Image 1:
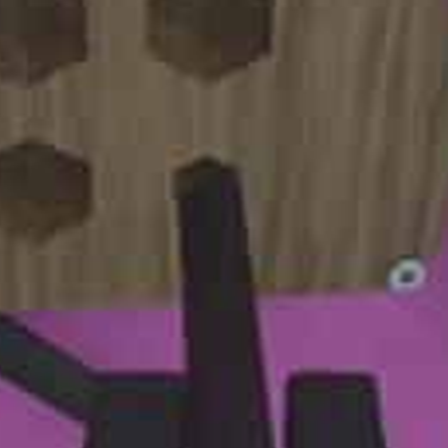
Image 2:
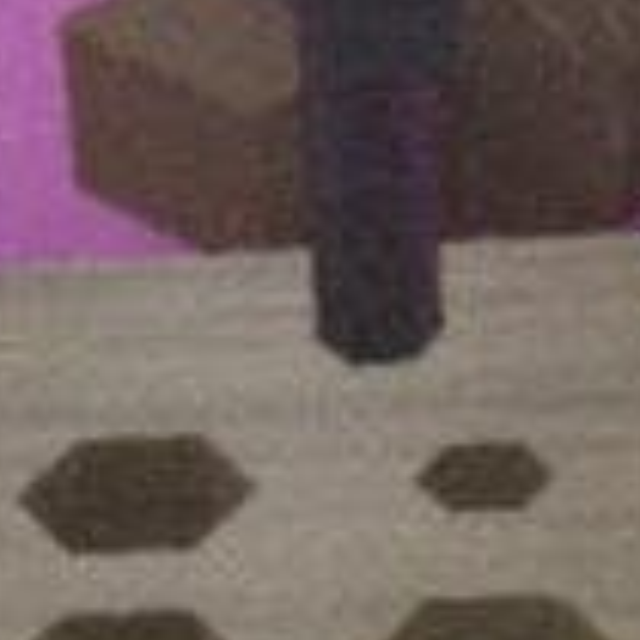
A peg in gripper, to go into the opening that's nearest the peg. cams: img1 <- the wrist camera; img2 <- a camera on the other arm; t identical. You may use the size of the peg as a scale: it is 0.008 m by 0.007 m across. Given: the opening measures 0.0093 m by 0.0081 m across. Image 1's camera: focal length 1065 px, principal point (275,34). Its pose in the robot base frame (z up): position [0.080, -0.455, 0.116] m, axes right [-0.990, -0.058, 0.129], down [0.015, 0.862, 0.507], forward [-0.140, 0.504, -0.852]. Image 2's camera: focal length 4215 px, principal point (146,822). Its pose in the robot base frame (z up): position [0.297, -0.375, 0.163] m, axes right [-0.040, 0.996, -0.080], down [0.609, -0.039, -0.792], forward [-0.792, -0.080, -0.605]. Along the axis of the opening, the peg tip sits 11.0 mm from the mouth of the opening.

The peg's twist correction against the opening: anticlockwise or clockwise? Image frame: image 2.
The twist correction is clockwise.
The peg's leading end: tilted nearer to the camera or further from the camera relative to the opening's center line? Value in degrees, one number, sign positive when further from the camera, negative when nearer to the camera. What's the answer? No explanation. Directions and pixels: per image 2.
+1
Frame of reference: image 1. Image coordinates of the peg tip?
(210,205)
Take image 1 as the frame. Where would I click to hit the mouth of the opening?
(205,186)
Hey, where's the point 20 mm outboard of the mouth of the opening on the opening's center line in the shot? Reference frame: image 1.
(219,308)
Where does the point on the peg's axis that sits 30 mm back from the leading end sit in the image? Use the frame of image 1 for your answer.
(231,438)
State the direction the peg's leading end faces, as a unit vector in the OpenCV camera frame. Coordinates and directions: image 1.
[-0.11, -0.51, 0.85]
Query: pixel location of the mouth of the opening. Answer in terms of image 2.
(485,477)
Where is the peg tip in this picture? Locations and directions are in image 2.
(379,335)
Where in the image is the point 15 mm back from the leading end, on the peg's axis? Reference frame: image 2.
(368,121)
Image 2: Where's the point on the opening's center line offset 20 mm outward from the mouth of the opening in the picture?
(474,199)
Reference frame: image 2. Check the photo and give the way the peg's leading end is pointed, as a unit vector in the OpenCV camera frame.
[0.08, 0.78, 0.62]
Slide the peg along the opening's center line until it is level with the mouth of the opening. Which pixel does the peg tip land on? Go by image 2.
(387,485)
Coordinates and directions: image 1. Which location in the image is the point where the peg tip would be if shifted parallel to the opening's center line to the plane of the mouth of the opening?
(203,144)
